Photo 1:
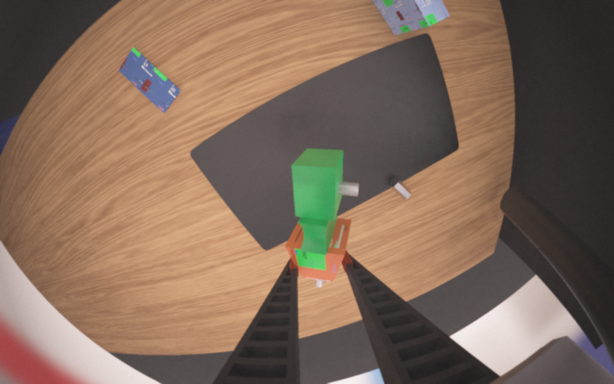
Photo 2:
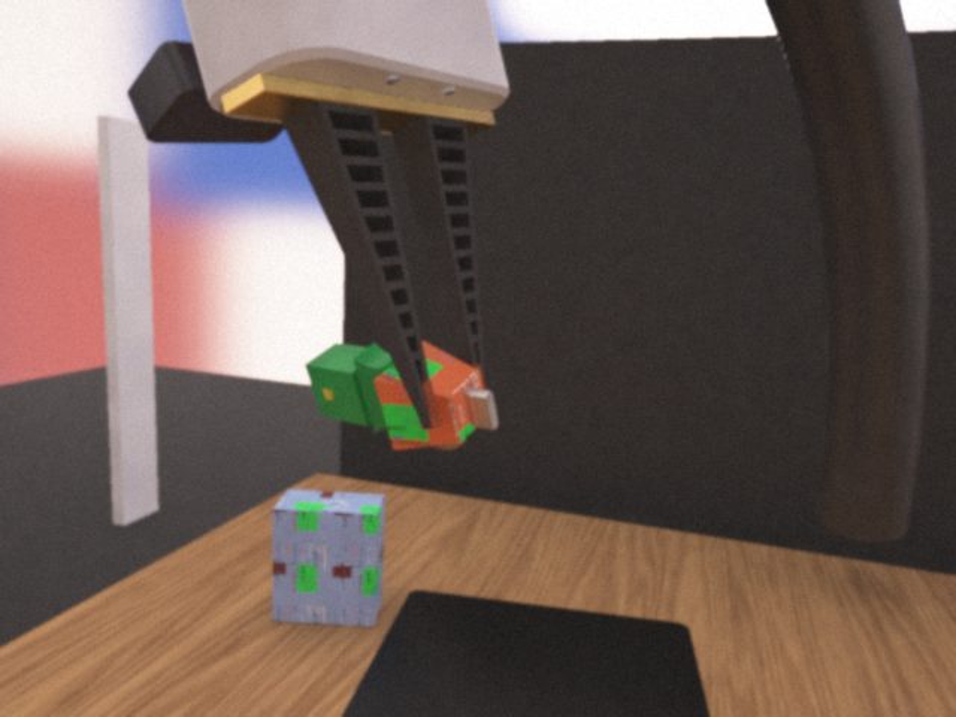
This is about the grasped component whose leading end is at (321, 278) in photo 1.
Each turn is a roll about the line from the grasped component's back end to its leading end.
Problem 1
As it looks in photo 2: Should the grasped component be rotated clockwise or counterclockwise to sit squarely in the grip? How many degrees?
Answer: 18.6° clockwise
